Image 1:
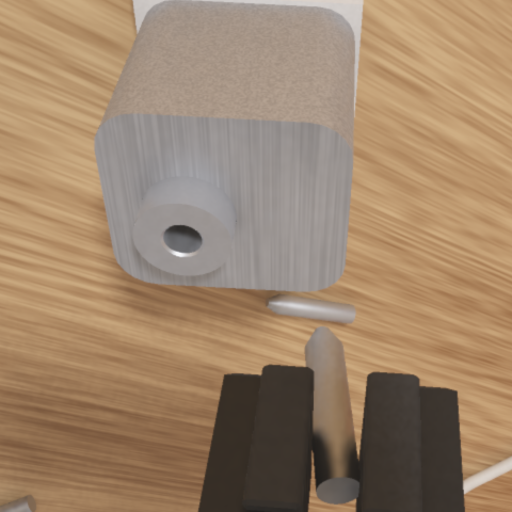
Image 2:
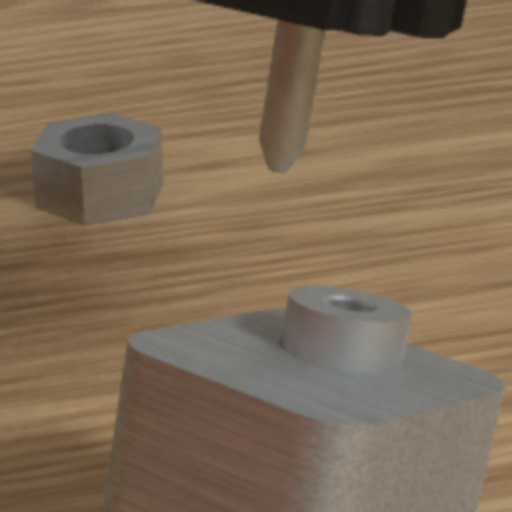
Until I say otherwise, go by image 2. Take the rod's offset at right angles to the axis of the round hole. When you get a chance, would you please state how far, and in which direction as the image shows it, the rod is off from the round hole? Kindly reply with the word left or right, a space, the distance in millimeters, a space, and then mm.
left 13 mm
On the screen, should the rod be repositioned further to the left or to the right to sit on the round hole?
It should be repositioned further to the right.
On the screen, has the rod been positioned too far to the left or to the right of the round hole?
It has been positioned too far to the left.
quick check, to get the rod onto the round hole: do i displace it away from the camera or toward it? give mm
away from the camera, 22 mm
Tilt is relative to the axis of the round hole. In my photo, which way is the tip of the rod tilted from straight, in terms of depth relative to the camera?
Away from the camera
